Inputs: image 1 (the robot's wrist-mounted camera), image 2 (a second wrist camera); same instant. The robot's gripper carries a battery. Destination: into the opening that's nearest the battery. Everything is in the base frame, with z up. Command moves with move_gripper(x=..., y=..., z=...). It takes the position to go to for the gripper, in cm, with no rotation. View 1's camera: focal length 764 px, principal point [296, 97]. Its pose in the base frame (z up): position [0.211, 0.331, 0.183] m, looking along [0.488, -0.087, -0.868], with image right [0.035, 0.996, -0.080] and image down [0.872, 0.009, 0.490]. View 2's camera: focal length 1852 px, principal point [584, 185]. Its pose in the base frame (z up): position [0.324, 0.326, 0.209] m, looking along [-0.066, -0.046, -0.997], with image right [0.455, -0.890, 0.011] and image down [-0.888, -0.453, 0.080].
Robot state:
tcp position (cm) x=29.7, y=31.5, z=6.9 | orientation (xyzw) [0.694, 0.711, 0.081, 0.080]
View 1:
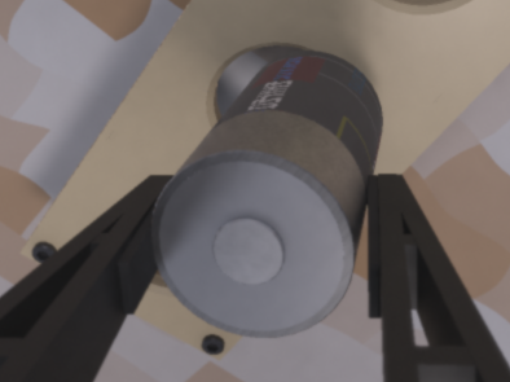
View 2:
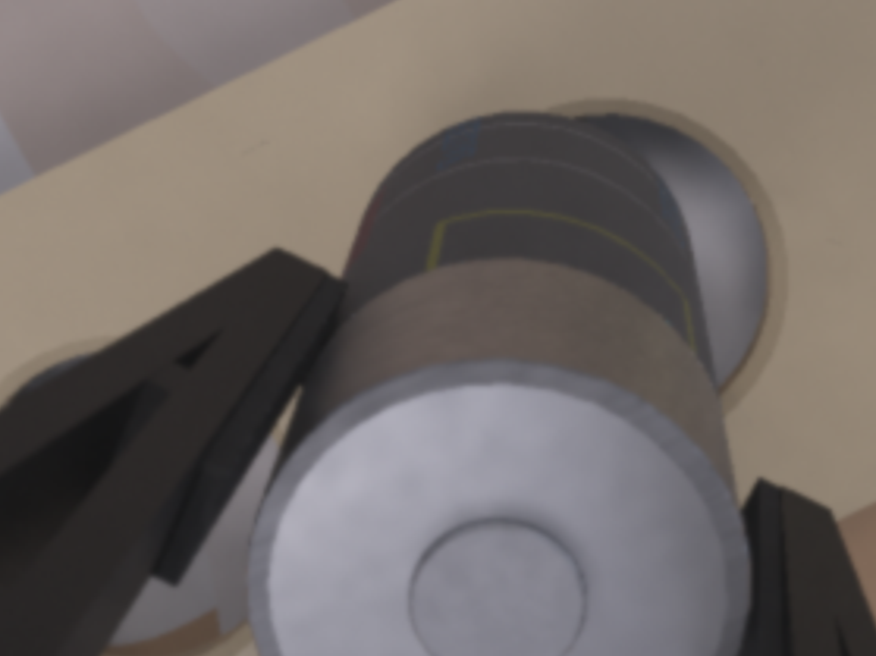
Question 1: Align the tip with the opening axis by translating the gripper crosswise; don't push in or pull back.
move_gripper(x=29.9, y=30.7, z=6.9)
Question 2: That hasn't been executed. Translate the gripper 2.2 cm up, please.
move_gripper(x=29.7, y=31.5, z=9.1)
